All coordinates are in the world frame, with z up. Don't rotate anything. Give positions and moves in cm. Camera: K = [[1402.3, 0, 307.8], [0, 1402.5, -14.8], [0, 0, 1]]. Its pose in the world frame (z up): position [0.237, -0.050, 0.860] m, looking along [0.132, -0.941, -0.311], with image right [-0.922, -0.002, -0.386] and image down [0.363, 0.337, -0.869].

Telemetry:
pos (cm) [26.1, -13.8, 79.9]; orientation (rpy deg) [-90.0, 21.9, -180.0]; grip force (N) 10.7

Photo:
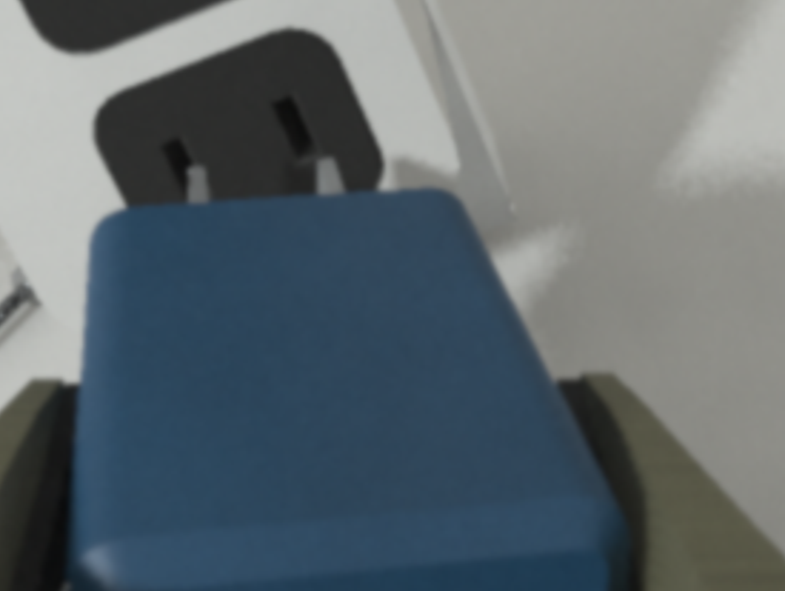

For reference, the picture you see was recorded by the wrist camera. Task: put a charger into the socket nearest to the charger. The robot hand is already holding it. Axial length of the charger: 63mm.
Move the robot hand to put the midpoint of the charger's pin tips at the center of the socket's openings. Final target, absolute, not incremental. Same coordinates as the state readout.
[26.4, -14.7, 80.0]
